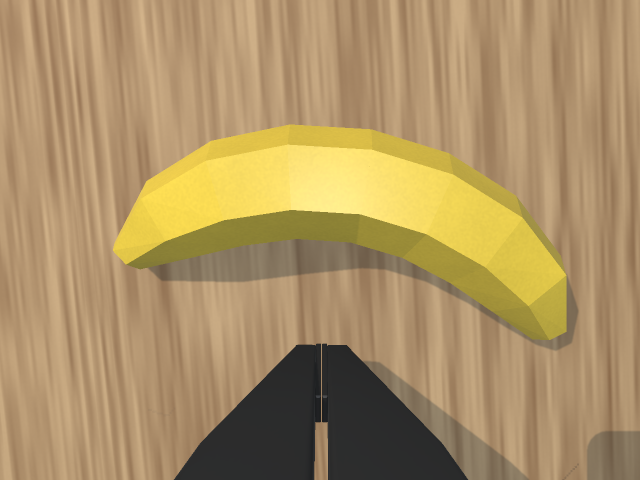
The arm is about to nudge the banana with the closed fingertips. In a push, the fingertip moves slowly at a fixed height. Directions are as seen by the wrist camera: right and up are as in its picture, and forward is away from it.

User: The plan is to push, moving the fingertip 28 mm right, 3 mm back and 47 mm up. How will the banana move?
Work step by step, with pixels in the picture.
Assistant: The push goes from (321, 355) to (430, 176).
In the picture, it goes mostly up.
The center of mass is at (355, 213).
The push's line passes right of the center of mass.
Pushing up, right of the center of mass, turns it counterclockwise.
Answer: It slides, and turns counterclockwise by about 25° (seen from above).
